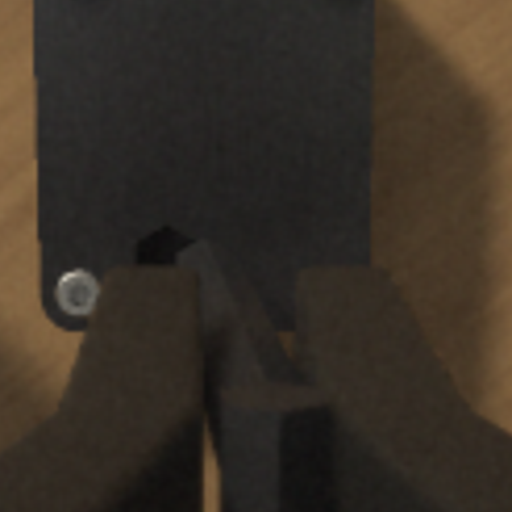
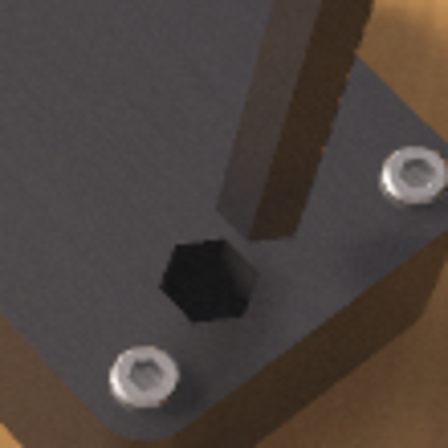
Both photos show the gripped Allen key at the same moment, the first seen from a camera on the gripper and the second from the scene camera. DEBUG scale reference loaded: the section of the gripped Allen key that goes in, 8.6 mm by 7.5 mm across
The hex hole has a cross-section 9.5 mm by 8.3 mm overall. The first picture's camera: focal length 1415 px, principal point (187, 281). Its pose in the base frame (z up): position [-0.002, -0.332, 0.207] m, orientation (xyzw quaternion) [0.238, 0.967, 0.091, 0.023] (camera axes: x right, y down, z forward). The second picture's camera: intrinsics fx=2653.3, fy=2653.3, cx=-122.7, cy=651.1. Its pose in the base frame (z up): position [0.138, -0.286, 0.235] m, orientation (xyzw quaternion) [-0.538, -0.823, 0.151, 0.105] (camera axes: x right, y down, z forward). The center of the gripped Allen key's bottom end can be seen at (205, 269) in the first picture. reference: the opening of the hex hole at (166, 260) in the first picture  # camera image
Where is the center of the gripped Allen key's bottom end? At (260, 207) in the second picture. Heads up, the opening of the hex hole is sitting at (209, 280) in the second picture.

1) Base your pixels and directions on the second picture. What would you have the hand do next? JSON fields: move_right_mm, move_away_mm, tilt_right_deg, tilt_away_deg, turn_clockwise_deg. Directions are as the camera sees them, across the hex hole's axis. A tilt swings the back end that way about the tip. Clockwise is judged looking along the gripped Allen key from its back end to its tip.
{"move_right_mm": -2.8, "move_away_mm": -4.2, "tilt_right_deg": -1, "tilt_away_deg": -3, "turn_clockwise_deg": 0}
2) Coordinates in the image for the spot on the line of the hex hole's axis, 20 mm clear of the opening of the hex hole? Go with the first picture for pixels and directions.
(164, 289)
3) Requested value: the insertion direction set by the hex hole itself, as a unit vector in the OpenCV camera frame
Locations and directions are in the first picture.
[0.00, -0.19, 0.98]
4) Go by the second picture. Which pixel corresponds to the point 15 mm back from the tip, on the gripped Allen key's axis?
(291, 110)
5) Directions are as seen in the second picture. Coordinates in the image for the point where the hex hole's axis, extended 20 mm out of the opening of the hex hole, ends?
(239, 165)
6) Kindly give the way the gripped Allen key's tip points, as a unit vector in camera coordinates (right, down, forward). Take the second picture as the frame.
[-0.04, 0.40, 0.92]
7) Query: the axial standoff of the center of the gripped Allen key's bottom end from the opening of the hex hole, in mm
7.5
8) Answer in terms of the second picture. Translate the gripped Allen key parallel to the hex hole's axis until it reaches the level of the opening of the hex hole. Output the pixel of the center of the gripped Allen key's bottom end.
(249, 249)
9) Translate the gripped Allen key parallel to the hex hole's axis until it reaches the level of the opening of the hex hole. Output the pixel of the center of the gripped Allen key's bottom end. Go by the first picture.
(204, 259)
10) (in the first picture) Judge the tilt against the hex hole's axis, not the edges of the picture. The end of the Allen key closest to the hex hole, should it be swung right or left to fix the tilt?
It should be swung right.
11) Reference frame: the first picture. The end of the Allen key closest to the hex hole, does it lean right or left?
It leans left.
